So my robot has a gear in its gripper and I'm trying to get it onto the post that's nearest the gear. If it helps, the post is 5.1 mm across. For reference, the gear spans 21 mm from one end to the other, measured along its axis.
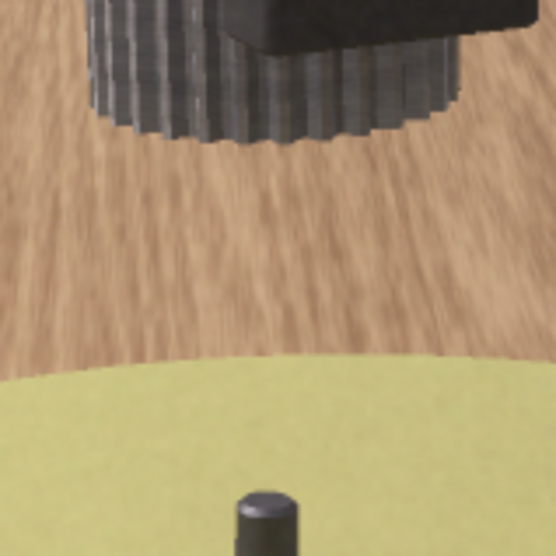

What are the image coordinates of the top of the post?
(267,500)
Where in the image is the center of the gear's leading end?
(274,95)
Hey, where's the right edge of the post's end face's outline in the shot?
(292,500)
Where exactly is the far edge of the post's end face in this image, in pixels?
(267,491)
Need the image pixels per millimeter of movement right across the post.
12.4
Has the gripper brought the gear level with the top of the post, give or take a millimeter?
no
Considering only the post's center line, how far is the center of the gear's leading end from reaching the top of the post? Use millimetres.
34 mm
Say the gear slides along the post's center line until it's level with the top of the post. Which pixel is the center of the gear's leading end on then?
(269,500)
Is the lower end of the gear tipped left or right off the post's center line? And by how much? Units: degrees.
right, 2.5°
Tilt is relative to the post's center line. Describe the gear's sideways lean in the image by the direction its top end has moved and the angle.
Left, 2.5°
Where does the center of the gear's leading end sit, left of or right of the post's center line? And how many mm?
0 mm
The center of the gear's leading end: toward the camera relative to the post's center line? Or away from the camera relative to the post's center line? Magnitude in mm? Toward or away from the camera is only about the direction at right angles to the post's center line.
0 mm
